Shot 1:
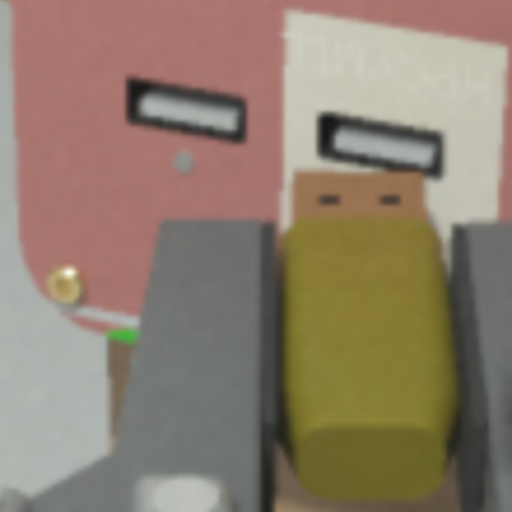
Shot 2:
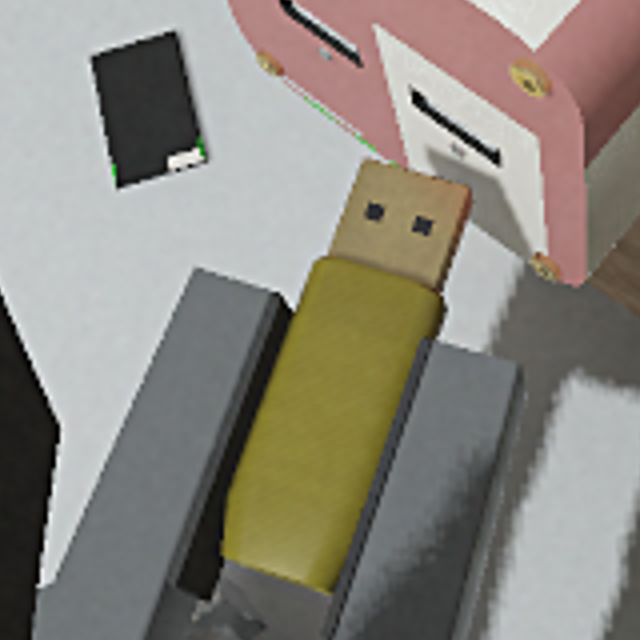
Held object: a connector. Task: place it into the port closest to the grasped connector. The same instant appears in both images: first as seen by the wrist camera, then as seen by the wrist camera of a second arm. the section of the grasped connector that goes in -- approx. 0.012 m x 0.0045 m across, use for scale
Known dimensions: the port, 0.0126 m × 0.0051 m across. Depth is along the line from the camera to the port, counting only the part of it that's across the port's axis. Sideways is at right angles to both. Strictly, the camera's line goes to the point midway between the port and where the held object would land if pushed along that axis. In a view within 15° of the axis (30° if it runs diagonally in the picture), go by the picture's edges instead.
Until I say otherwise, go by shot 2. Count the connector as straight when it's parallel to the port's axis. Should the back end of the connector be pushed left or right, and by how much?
Left, 20°

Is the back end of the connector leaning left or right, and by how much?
Right, 20°

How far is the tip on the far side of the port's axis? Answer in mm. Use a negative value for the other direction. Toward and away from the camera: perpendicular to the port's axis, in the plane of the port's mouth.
2

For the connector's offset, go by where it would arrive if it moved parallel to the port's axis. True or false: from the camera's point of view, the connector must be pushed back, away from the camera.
False
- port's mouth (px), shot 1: x=380, y=145
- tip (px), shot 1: x=357, y=191
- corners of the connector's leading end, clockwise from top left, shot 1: x=292, y=169, x=423, y=170, x=422, y=214, x=291, y=212
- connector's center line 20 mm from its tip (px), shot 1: x=362, y=303
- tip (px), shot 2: x=419, y=178
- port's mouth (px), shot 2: x=455, y=127
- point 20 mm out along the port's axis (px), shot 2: x=331, y=266
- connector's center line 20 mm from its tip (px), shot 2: x=356, y=352
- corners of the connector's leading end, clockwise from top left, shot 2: x=363, y=155, x=471, y=185, x=474, y=201, x=369, y=172
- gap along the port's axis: 6 mm
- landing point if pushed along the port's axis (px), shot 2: x=457, y=135
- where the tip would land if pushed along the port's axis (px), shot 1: x=380, y=163
